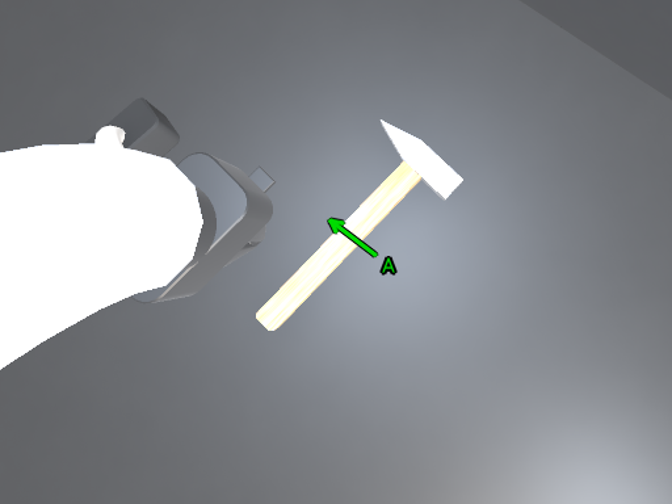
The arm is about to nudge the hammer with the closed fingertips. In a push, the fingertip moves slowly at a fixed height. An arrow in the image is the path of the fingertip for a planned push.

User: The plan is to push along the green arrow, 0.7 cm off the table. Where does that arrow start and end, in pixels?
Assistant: From [375, 254] to [330, 220]

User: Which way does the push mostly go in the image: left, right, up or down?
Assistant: left

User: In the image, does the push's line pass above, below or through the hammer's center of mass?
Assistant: Below it

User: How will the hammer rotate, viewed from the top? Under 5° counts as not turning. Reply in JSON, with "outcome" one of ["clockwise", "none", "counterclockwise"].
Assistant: {"outcome": "clockwise"}
